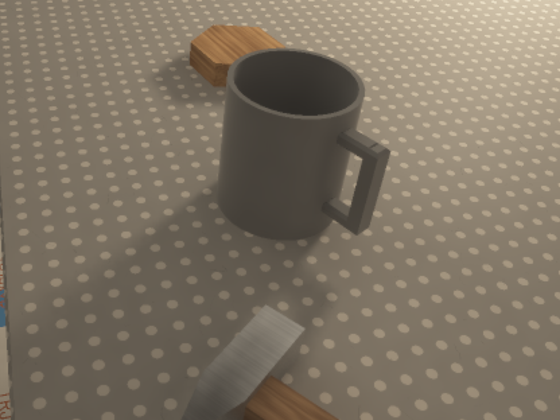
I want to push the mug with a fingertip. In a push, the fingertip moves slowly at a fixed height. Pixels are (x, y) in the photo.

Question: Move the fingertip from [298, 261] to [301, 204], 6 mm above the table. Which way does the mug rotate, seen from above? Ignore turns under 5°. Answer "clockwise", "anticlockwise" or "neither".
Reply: anticlockwise
